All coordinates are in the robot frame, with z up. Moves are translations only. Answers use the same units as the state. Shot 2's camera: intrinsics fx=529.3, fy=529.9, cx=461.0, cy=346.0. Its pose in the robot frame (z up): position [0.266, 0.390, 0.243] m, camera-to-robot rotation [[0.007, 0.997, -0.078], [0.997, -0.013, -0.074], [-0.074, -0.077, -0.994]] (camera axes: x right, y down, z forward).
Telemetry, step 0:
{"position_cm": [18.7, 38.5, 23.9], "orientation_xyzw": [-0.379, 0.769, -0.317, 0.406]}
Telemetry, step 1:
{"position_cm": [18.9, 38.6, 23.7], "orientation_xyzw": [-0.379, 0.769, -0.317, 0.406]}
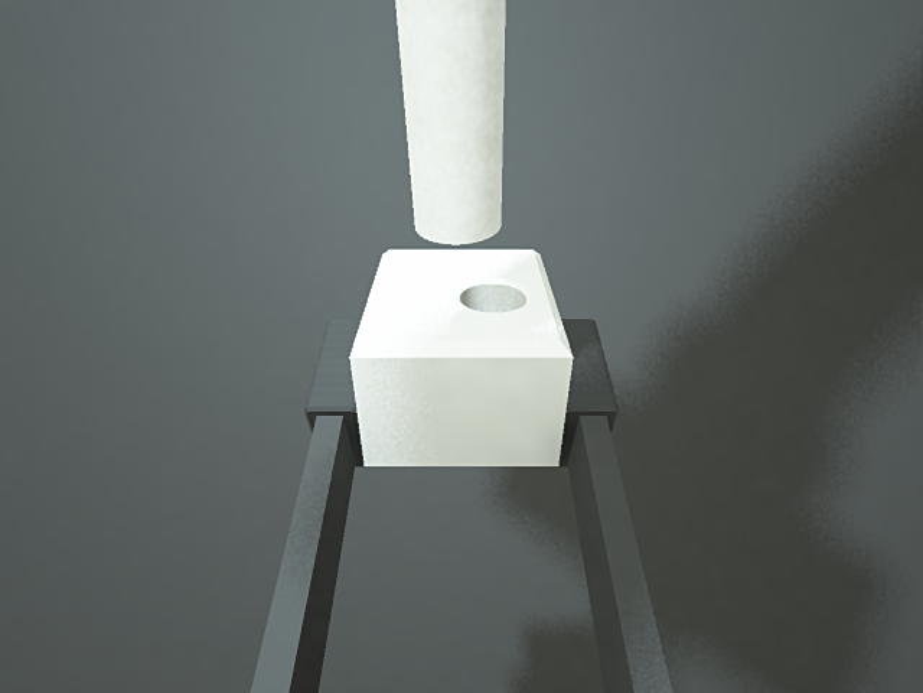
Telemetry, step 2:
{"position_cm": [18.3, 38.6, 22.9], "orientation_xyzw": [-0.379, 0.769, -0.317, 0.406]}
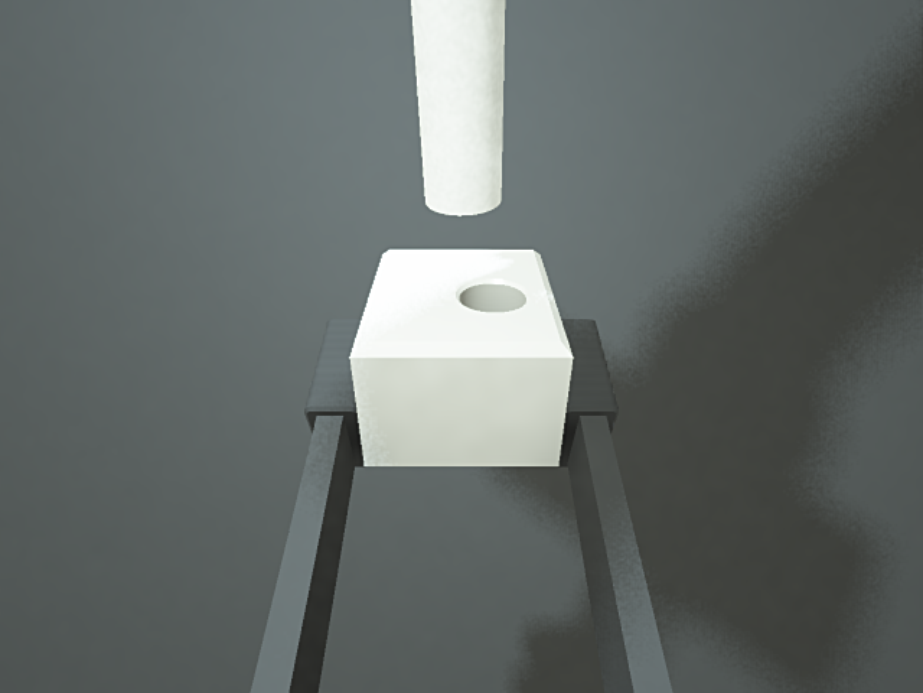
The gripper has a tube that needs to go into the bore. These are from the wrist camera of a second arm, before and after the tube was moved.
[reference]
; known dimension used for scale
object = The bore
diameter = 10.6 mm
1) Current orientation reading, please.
[-0.379, 0.769, -0.317, 0.406]
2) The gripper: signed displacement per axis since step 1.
[-0.6, 0.0, -0.8]
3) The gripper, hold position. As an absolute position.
[18.3, 38.6, 22.9]
